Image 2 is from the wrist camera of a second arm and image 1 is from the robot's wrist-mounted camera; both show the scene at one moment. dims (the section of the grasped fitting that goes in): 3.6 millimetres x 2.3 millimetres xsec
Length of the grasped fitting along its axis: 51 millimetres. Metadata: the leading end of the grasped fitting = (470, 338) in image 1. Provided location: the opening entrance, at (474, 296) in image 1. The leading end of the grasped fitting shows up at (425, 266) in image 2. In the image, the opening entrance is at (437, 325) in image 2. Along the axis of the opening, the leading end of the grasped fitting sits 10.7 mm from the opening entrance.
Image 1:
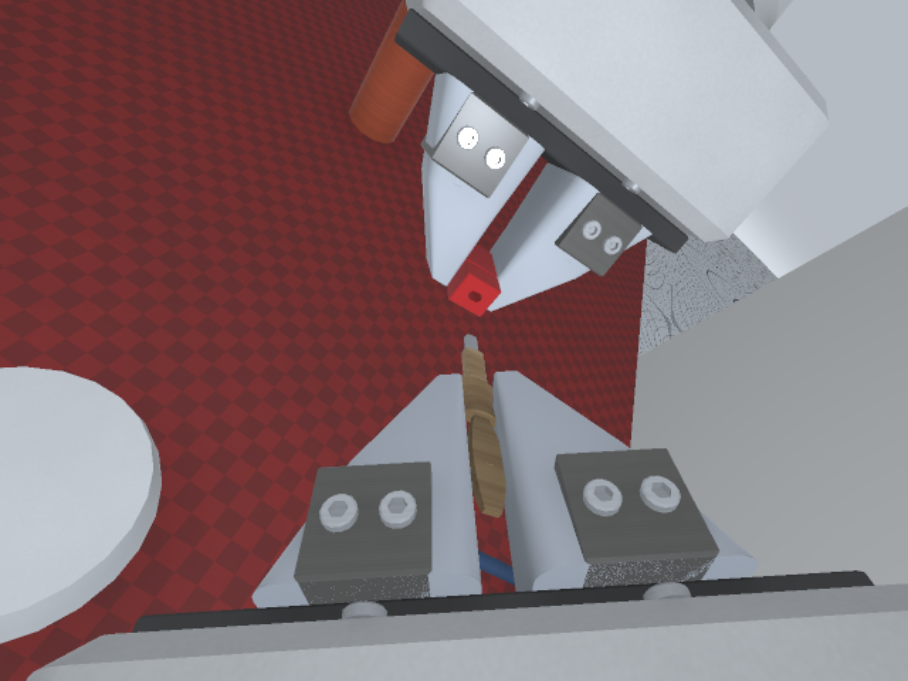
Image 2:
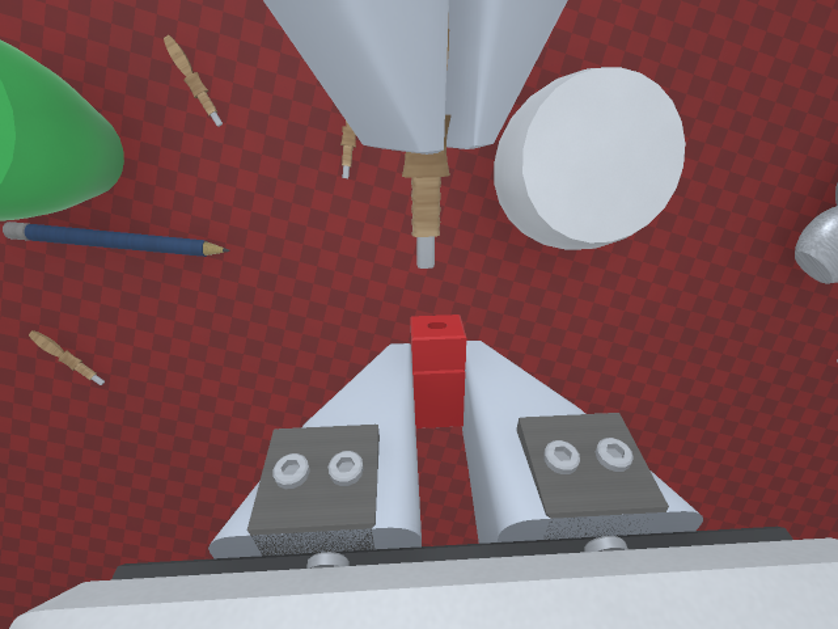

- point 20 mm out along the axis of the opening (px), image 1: (482, 341)
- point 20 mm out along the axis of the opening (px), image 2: (437, 230)
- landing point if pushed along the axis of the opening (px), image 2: (426, 312)
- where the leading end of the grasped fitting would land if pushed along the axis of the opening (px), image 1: (467, 315)

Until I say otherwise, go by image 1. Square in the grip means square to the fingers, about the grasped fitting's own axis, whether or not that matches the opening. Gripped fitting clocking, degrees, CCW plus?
-31°

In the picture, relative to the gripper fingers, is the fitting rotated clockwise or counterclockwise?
It's rotated clockwise.

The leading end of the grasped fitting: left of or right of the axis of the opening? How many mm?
left, 2.8 mm

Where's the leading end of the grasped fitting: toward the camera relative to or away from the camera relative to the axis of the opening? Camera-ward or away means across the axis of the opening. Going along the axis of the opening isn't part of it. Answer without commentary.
away

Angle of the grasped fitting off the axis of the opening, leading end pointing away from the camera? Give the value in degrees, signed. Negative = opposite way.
+1

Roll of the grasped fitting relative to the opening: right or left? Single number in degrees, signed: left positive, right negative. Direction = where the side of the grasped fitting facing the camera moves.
+5
